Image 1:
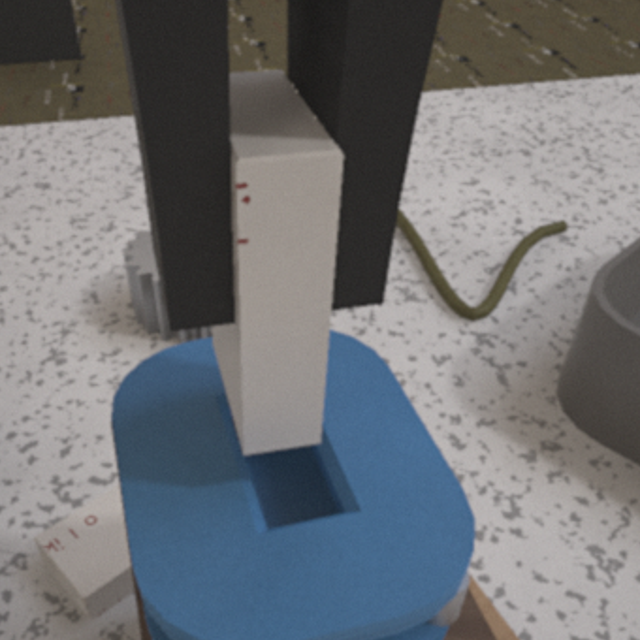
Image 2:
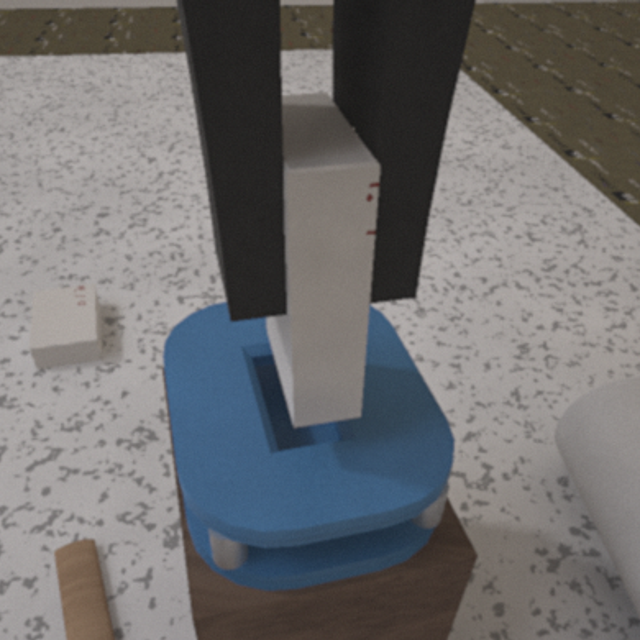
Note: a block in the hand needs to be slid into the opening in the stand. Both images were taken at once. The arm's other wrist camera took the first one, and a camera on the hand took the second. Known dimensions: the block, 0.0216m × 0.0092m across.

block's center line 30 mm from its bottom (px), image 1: (262, 164)
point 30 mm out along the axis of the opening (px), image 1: (281, 244)
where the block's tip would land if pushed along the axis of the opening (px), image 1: (263, 428)
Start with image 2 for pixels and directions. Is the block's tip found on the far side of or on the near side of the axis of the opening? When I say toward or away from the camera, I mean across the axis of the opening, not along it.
near side
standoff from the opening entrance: 7 mm
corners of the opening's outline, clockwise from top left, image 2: (251, 350), (307, 342), (343, 433), (278, 444)
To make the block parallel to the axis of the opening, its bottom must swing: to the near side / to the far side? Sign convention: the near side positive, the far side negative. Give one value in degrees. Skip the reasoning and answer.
0
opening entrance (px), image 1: (282, 448)
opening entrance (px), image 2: (294, 388)
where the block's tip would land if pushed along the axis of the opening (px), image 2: (309, 405)
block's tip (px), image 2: (310, 372)
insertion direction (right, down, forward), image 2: [-0.02, 0.73, 0.68]
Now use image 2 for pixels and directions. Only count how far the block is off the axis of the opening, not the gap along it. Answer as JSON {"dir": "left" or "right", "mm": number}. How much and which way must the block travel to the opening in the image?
{"dir": "left", "mm": 2}
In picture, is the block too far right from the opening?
Yes
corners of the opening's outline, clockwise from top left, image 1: (227, 400), (294, 387), (346, 505), (267, 522)
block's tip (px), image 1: (262, 391)
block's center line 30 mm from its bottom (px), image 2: (310, 174)
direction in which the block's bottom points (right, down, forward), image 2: [0.00, 0.73, 0.68]
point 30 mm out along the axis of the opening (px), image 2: (294, 213)
